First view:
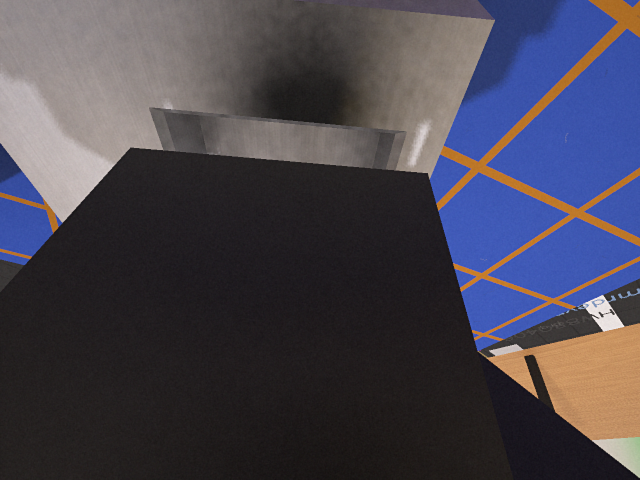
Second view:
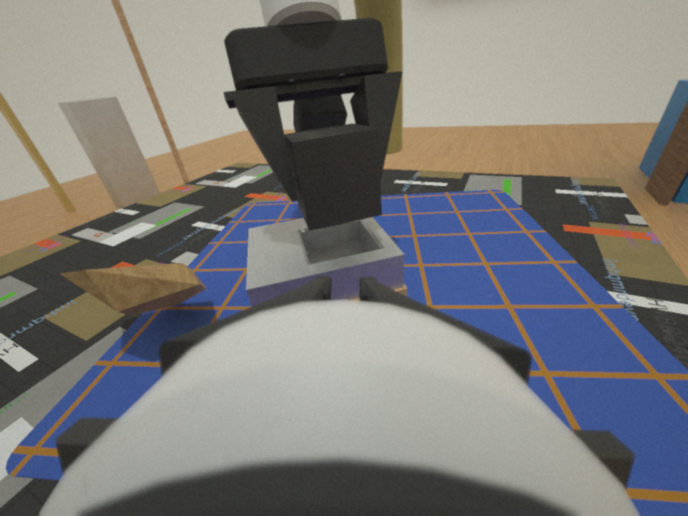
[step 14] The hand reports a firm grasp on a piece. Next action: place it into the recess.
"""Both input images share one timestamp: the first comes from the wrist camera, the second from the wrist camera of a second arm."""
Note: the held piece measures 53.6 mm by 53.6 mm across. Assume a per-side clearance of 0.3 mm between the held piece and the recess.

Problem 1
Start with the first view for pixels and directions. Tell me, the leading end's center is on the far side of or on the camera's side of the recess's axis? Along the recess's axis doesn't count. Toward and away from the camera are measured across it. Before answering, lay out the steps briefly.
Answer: The first view: leading end at [282, 257], recess at [281, 211]
The second view: leading end at [337, 211], recess at [337, 238]
Let g be the gap along the axis, d the offset away from the first view's camera, and s the offset to the right in the first view
s ≈ 2.5 mm
In the first view it looks 10.6 mm out along the axis: 0.71 g + 0.7 d - 0.01 s = 10.6
In the second view it looks 21.1 mm out along the axis: 0.88 g - 0.48 d + 0.02 s = 21.1
Solving: g = 20.7 mm, d = -5.8 mm
So: camera's side
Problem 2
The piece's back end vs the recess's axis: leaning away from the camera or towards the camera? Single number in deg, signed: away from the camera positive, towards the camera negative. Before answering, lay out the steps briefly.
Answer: Leading end at [282, 257]
30 mm back along its center line: [257, 386]
If it were straight, that would be at [260, 389]
The difference has a component of 2.9 px towards the camera
At about 1.66 px/mm, that's 2.9 / 1.66 = 1.7 mm
Its back end leans asin(1.7 / 30) = 3° that way, so its leading end points away from the camera
So: -3
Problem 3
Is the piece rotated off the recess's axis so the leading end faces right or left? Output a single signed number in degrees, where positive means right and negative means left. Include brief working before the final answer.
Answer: Leading end at [282, 257]
30 mm back along its center line: [257, 386]
If it were straight, that would be at [260, 389]
The difference has a component of 3.4 px left
At about 5.68 px/mm, that's 3.4 / 5.68 = 0.6 mm
Its back end leans asin(0.6 / 30) = 1° that way, so its leading end points right
So: +1
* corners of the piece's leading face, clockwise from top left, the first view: [130, 147], [427, 172], [374, 324], [195, 308]
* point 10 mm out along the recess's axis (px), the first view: [276, 237]
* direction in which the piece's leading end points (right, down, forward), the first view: [0.07, -0.72, 0.69]
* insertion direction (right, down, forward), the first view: [0.06, -0.76, 0.65]
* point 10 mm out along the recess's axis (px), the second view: [336, 227]
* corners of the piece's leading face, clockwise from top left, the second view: [299, 207], [359, 195], [382, 215], [308, 231]
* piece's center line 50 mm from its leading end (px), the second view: [327, 143]
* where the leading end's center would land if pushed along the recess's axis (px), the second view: [339, 234]
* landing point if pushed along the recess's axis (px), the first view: [292, 198]
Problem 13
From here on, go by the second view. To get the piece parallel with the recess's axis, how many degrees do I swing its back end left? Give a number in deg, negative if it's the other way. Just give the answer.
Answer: -1
